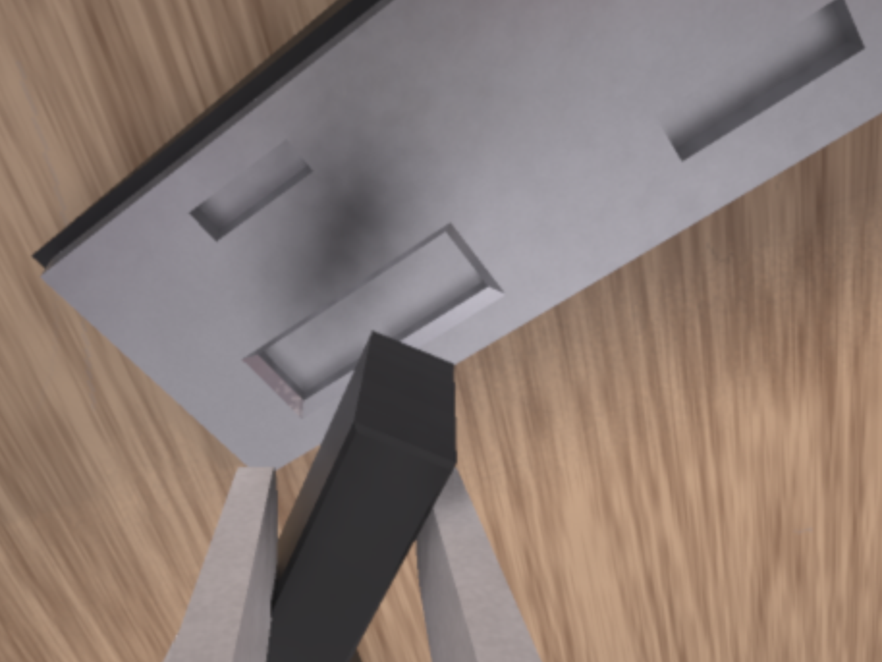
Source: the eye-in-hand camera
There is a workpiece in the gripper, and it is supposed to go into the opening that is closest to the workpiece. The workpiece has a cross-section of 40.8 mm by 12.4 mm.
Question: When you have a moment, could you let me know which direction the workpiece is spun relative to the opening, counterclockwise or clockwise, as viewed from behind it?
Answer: Counterclockwise

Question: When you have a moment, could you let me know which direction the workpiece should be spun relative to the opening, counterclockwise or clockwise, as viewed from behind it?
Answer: Clockwise

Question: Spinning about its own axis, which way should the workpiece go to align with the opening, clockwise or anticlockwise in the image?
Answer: It should go clockwise.

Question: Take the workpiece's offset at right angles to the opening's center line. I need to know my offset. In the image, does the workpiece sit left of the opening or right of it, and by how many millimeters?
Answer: Left of it, 2.8 mm

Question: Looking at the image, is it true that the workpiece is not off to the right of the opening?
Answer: Yes

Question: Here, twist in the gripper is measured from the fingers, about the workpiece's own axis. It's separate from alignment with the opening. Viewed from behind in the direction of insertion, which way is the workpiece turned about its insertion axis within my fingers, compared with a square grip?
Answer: Clockwise

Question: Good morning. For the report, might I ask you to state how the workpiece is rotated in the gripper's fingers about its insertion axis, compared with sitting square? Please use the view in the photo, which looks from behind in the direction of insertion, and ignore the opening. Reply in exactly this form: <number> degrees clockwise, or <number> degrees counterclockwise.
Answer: 21 degrees clockwise

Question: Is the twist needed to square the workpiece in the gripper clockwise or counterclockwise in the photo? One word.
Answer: counterclockwise

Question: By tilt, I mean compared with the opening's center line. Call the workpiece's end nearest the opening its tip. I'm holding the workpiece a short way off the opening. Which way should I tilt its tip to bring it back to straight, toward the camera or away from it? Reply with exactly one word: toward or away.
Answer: toward

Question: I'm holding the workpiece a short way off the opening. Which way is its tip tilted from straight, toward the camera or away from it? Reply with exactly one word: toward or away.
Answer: away

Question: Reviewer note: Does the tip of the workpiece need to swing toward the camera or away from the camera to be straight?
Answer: The tip needs to swing 9° toward the camera.

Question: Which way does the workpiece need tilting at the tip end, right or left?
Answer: Left

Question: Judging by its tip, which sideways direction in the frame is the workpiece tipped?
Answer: Right

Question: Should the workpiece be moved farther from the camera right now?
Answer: No
